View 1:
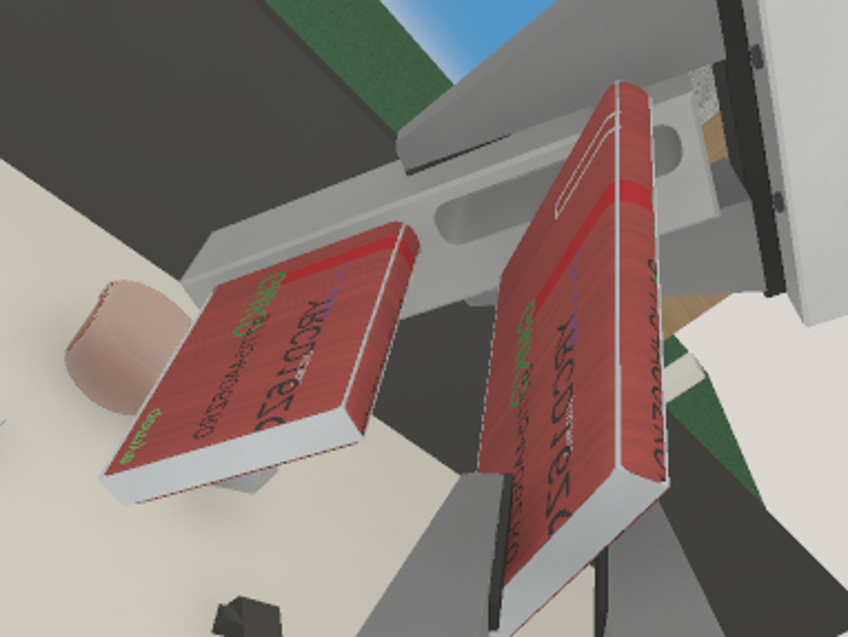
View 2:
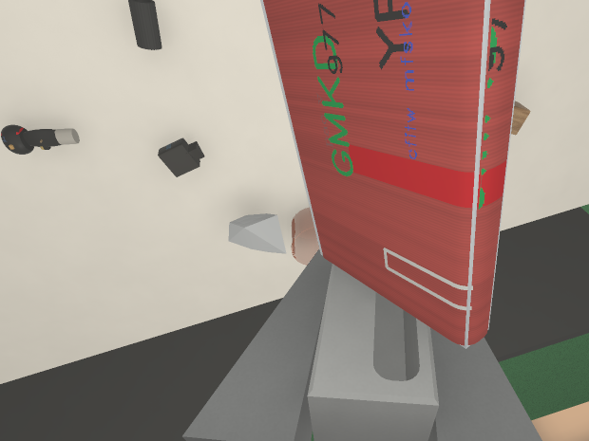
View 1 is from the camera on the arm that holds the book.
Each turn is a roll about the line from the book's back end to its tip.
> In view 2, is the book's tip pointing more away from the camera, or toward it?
Away
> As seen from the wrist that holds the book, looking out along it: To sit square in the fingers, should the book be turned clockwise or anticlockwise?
Anticlockwise
